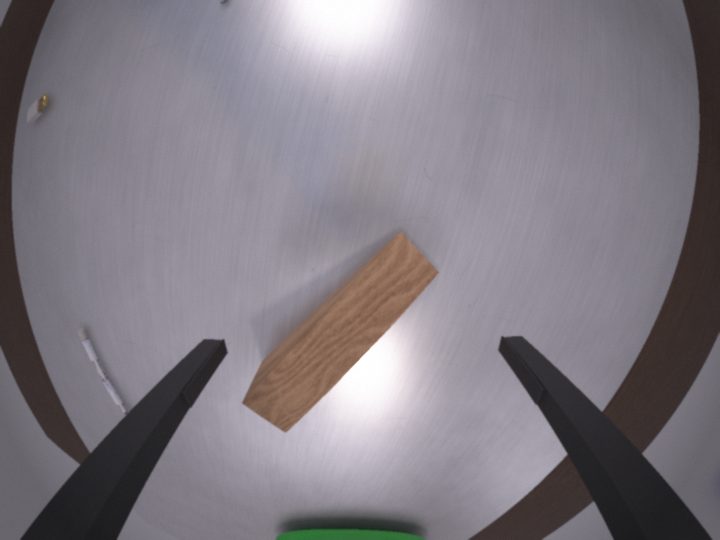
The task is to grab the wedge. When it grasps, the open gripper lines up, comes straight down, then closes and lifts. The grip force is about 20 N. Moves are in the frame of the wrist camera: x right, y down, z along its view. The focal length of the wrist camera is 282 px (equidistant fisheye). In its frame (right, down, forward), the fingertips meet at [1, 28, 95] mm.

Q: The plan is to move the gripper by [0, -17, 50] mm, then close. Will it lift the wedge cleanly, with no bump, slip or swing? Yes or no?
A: No

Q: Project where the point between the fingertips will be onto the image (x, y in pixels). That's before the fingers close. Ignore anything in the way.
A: [361, 291]
